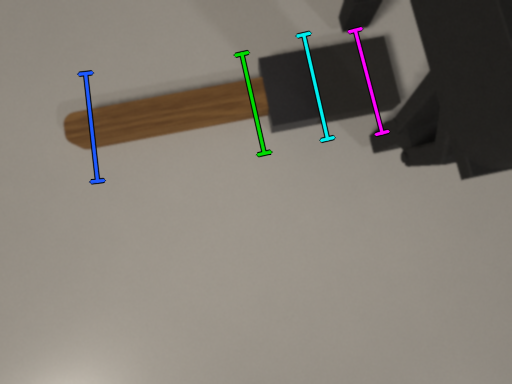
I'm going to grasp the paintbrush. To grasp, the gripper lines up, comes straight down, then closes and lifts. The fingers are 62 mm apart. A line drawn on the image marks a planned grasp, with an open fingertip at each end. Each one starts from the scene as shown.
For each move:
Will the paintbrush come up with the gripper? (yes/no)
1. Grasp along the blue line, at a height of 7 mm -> yes
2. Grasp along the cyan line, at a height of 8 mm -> yes
